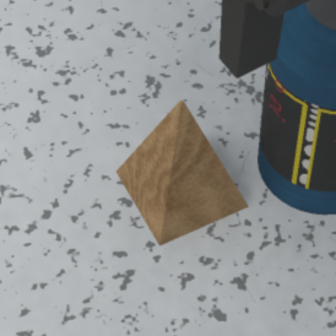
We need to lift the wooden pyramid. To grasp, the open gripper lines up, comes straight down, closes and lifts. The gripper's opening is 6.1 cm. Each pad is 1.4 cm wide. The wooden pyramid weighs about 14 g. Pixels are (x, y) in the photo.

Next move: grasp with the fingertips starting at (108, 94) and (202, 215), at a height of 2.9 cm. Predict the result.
It's held firmly, and lifts cleanly.
